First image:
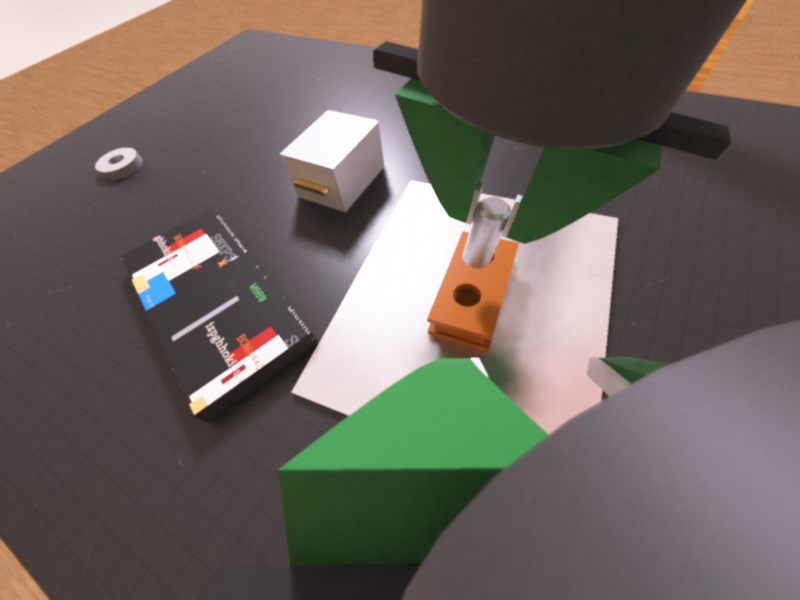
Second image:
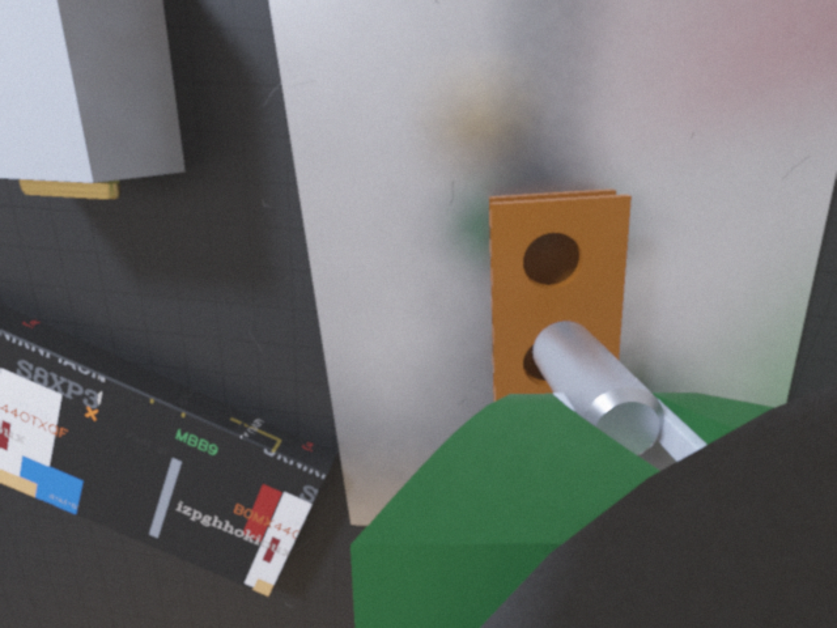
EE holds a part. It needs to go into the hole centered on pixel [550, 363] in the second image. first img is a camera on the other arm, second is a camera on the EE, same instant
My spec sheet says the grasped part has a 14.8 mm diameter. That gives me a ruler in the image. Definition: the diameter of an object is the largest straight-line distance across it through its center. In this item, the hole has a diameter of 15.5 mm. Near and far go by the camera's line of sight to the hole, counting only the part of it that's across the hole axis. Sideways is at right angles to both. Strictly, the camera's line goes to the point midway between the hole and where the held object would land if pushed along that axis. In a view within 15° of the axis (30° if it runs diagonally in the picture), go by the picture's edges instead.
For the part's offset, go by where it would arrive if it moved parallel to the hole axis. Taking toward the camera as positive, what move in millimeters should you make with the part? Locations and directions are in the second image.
-11.7 mm

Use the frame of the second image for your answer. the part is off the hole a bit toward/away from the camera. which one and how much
toward, 11.7 mm

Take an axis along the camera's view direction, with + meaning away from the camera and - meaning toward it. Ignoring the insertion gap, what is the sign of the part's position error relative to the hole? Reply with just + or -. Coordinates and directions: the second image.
-

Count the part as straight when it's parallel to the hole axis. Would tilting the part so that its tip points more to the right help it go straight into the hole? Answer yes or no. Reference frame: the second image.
yes

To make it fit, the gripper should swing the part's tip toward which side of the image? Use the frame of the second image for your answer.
Right

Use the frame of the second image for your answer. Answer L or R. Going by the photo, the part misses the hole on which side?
R
